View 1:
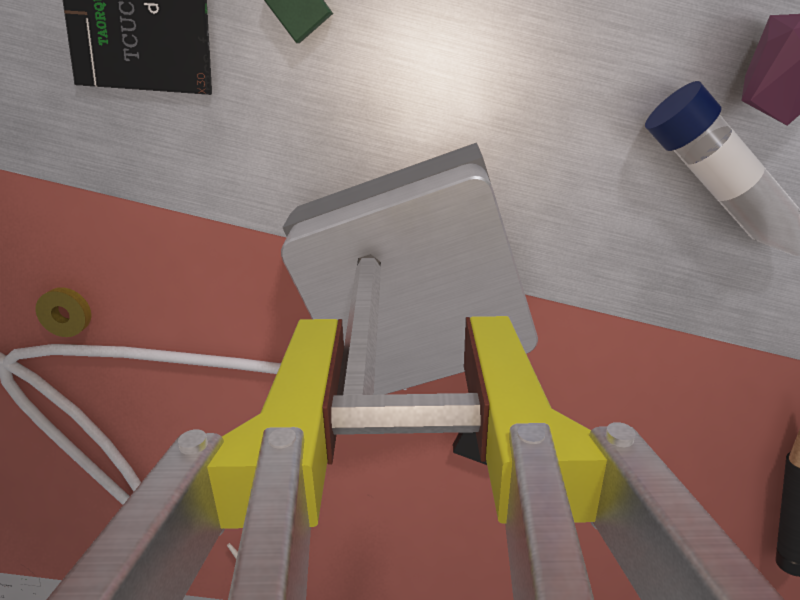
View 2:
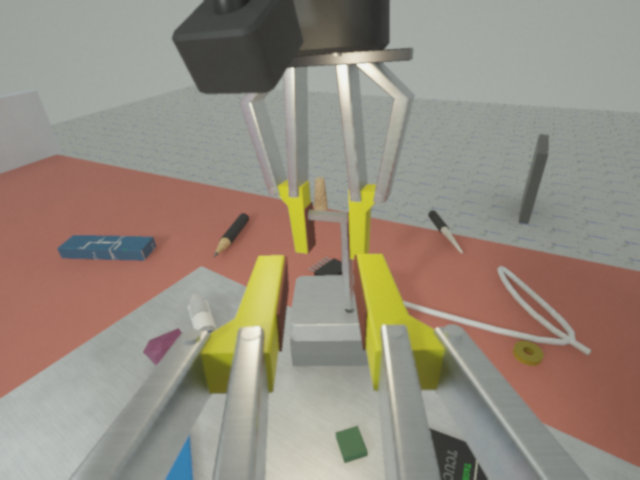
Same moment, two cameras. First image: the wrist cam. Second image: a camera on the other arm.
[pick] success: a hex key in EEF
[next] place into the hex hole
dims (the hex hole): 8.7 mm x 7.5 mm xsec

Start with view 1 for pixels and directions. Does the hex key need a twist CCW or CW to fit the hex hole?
It needs a 19° twist CCW.

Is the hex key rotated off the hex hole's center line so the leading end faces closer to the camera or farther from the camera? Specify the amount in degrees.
Farther, 1°

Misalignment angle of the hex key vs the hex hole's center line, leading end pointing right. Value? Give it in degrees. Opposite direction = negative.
-1

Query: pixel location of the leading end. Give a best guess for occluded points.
(368,267)

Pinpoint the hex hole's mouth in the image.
(368,266)

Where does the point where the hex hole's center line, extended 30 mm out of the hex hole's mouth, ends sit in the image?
(361,311)

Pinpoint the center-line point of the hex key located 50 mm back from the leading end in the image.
(359,352)

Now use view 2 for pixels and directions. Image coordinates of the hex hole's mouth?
(349,309)

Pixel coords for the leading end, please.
(348,307)

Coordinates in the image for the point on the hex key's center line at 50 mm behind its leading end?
(346,248)

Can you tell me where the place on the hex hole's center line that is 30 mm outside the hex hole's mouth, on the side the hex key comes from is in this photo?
(349,276)

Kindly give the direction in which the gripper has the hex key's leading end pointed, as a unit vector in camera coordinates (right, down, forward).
[0.07, 0.89, 0.44]

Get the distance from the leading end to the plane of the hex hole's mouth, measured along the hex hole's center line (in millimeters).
4 mm

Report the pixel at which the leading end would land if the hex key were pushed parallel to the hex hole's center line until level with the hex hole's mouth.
(348,310)

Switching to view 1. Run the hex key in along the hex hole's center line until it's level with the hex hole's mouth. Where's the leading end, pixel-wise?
(369,262)
